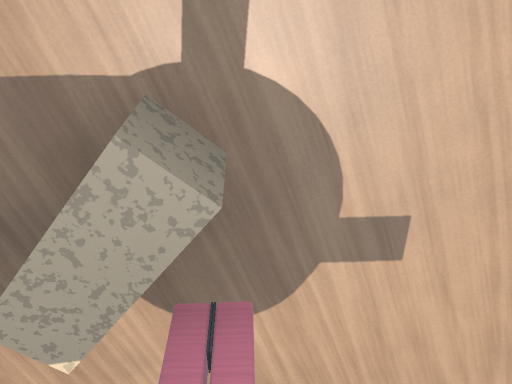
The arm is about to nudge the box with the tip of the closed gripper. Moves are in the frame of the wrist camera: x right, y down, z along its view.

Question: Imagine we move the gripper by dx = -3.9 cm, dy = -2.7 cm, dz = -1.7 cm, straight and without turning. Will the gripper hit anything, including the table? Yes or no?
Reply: Yes

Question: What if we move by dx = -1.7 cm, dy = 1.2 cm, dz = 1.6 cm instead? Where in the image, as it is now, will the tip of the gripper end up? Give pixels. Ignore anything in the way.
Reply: [169, 334]

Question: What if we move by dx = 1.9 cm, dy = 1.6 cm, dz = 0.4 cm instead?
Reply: [274, 359]
